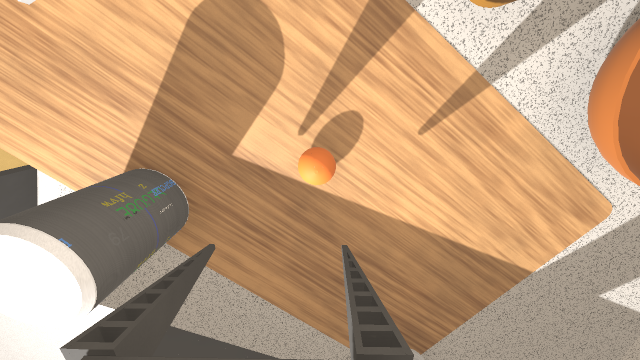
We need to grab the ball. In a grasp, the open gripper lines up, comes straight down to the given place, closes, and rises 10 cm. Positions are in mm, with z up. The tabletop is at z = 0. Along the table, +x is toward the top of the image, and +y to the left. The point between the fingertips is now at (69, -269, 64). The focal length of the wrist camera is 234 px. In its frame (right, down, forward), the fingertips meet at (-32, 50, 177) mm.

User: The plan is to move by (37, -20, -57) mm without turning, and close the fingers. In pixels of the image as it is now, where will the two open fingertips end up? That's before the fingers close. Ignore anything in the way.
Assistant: (257, 176) and (360, 176)

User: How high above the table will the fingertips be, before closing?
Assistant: 7 mm

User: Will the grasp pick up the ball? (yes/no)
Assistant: no
